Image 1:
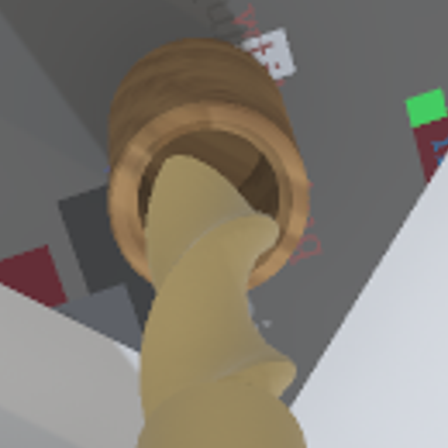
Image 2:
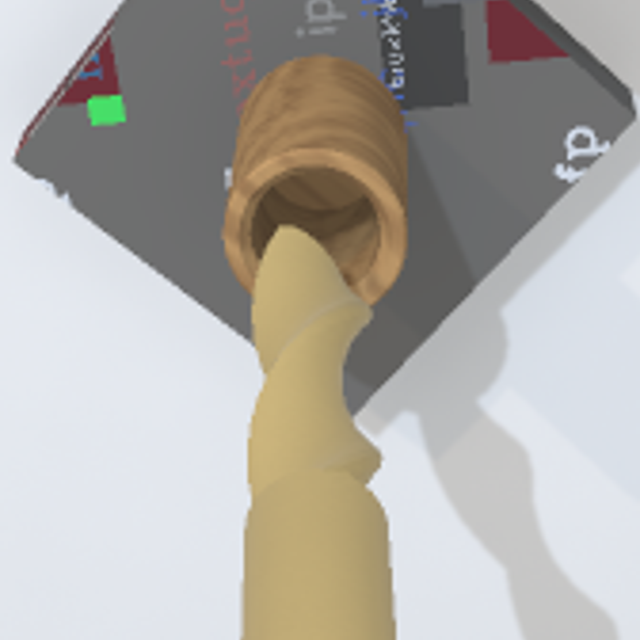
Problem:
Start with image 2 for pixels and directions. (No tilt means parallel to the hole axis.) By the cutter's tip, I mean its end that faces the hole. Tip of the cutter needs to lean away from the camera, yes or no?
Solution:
No

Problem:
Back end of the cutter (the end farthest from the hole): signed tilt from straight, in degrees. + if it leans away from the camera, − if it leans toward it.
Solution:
-1.9°

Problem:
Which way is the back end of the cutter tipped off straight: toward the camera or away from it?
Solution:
The back end is tipped toward the camera.

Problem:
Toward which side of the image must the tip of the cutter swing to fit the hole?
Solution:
Right

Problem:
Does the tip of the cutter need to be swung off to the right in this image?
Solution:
Yes.

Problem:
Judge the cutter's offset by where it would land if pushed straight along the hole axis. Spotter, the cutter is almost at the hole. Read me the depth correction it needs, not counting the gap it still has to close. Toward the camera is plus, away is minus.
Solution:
+2 mm

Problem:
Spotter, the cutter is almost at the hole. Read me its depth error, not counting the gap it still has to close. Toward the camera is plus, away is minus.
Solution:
-2 mm
